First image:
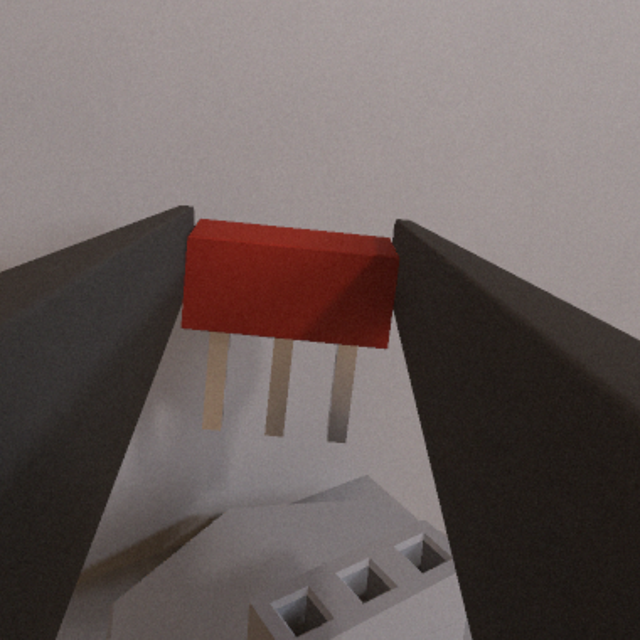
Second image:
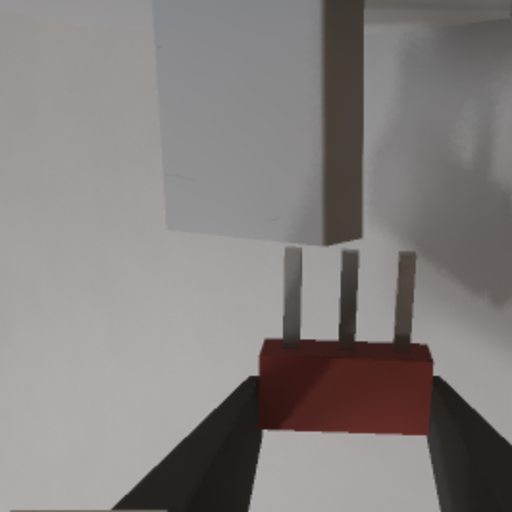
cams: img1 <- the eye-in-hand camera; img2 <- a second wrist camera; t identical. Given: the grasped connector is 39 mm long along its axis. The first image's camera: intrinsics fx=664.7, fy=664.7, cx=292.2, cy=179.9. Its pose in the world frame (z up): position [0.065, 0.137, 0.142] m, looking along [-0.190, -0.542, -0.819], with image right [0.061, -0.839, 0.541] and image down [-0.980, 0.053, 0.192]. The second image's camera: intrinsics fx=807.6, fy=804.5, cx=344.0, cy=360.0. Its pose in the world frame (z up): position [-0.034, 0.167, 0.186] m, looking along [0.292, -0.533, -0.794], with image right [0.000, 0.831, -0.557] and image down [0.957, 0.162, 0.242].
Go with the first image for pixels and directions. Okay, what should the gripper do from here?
Tilt the grasped connector's tail end 2° to the left, pivoting on its leading end. Twist it 34° anticlockwise, as seen from its tail end. Move the grasped connector 17.7 mm to the right and 26.3 mm toward the viewer. Then guide it straight in.
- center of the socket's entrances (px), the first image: (366, 579)
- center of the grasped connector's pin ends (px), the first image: (274, 431)
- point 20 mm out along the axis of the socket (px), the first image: (377, 463)
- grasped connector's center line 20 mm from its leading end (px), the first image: (284, 334)
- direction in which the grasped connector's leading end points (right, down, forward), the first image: [-0.10, 0.98, 0.18]
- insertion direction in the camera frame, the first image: [-0.06, 0.98, 0.19]
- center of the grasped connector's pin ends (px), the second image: (350, 250)
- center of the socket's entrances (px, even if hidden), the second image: (260, 233)
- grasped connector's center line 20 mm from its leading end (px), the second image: (346, 341)
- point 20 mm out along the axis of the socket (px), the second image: (264, 342)
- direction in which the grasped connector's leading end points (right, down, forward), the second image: [0.04, -0.95, -0.30]
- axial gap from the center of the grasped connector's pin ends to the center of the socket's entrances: 7.4 mm
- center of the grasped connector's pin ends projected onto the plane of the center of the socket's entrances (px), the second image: (350, 215)
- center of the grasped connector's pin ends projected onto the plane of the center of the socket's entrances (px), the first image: (272, 465)
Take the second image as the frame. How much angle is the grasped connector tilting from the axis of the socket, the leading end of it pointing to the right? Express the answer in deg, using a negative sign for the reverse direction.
2
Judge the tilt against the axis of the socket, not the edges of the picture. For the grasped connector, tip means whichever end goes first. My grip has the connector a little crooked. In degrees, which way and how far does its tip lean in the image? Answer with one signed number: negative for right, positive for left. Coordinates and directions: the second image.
-2°
